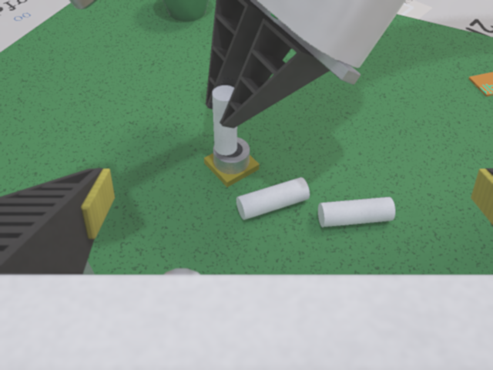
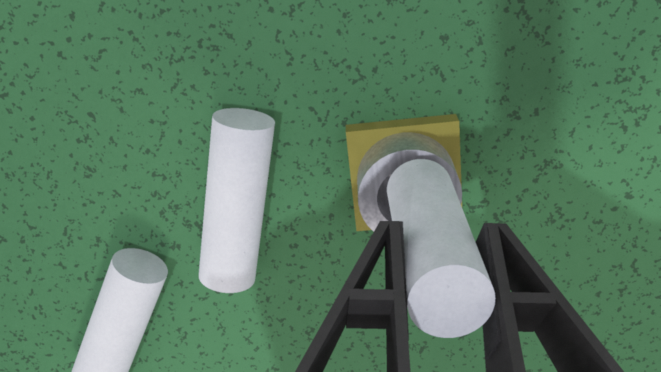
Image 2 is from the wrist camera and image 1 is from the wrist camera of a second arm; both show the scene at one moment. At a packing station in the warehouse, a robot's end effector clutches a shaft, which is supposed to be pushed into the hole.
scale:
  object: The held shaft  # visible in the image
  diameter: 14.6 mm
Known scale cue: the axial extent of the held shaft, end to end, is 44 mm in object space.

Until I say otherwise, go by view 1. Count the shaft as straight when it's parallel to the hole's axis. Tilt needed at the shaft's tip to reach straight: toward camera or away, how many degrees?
Away, 2°
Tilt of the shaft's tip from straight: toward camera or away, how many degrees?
Toward, 2°
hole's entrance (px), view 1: [231, 149]
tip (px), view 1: [225, 147]
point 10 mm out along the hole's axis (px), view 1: [231, 138]
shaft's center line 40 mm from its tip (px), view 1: [225, 98]
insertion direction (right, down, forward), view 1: [-0.02, 0.64, 0.77]
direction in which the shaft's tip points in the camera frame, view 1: [-0.02, 0.66, 0.75]
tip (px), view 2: [419, 188]
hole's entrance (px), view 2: [409, 198]
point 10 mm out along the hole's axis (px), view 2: [413, 218]
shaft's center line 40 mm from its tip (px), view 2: [447, 289]
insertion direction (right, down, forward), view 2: [0.02, -0.41, 0.91]
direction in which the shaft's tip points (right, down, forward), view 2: [0.00, -0.43, 0.90]
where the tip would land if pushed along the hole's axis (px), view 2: [418, 185]
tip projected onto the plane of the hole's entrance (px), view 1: [225, 149]
